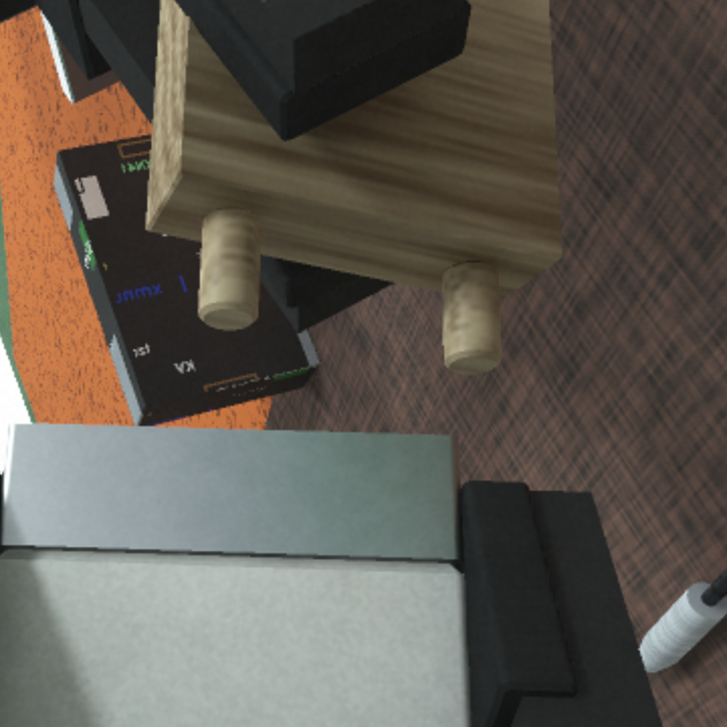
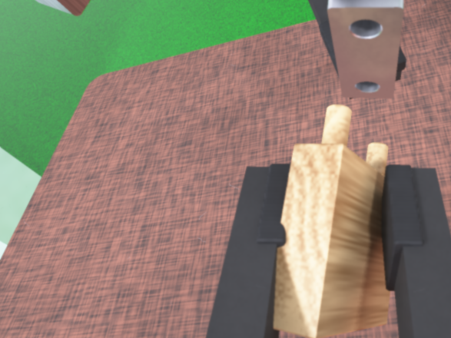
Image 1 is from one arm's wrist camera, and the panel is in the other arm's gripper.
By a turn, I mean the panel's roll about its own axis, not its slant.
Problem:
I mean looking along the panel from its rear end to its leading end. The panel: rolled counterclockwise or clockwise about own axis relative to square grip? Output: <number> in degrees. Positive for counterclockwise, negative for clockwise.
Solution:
25
